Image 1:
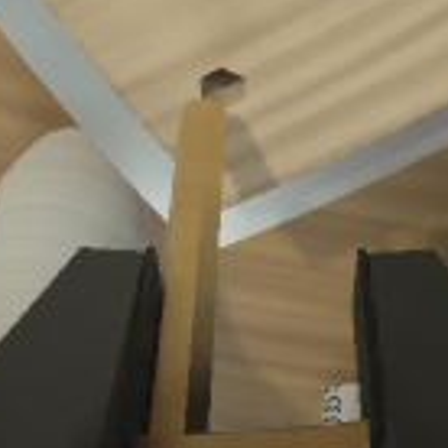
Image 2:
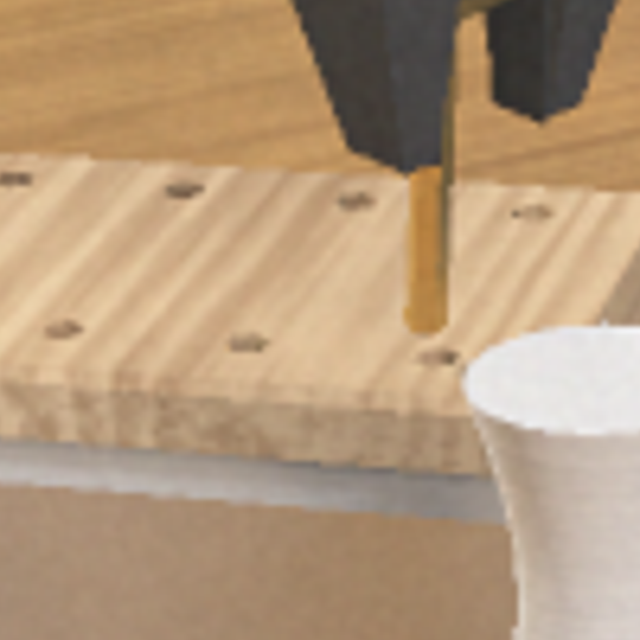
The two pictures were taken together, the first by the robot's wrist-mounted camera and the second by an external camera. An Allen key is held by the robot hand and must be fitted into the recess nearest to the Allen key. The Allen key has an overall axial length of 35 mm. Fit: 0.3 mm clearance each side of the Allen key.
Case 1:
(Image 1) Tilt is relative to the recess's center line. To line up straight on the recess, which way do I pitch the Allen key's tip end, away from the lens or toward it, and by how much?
Away from the lens, 5.9°
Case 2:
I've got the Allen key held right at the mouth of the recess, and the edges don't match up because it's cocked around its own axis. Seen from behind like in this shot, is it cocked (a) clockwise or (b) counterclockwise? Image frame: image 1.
a
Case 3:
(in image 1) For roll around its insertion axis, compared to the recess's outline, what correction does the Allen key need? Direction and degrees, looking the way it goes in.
Counterclockwise 22.0°
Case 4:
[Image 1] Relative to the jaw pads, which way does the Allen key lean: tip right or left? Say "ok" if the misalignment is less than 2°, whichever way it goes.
ok
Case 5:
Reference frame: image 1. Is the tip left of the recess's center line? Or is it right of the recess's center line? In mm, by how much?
1 mm left
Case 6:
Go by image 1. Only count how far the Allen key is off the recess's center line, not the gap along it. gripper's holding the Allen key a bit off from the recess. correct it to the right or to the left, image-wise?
to the right
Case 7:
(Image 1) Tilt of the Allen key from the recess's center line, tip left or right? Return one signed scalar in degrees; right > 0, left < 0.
-1.1
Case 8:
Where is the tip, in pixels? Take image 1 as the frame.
(203, 113)
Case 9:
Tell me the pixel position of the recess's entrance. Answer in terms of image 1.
(222, 88)
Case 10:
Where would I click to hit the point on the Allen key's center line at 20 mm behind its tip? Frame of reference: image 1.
(187, 296)
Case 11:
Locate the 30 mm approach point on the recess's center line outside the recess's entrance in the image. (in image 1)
(198, 348)
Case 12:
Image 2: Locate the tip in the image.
(425, 327)
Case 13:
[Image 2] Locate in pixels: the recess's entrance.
(436, 357)
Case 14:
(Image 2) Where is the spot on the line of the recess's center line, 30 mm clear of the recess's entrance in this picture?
(424, 64)
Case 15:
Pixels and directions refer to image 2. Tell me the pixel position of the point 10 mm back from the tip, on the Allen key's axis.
(429, 233)
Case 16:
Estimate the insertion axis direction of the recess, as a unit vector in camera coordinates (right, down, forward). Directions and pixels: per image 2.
[0.04, 0.96, 0.26]
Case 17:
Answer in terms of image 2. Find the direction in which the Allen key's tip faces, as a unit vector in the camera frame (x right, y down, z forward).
[-0.03, 0.94, 0.33]
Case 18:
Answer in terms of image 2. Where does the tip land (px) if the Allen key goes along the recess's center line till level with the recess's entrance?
(427, 363)
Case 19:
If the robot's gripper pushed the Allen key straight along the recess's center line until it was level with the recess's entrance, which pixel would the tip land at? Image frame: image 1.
(206, 90)
